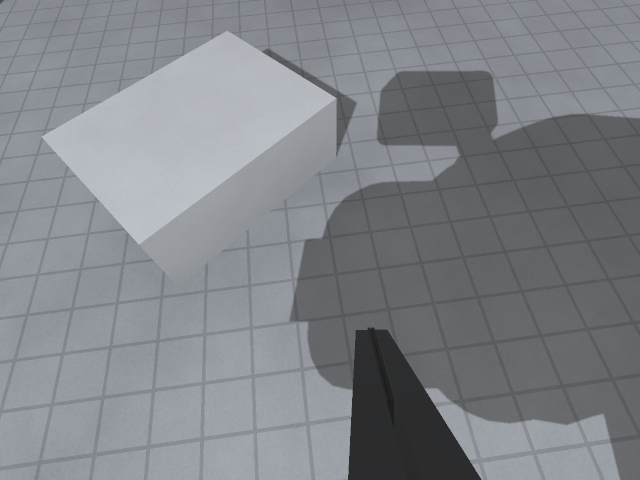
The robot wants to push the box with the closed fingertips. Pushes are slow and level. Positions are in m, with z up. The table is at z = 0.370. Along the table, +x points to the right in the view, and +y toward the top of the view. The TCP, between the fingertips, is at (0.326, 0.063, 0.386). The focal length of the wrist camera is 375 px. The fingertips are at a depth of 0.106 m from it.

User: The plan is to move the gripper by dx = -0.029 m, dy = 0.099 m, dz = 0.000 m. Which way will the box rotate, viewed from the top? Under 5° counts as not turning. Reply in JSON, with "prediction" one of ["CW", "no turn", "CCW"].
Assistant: {"prediction": "CCW"}

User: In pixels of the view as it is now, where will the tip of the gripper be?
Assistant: (284, 110)

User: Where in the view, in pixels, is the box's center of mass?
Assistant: (204, 148)

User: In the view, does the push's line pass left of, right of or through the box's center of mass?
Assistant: Right of it

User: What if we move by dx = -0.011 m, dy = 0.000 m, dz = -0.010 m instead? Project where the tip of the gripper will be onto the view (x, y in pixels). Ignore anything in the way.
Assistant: (333, 358)
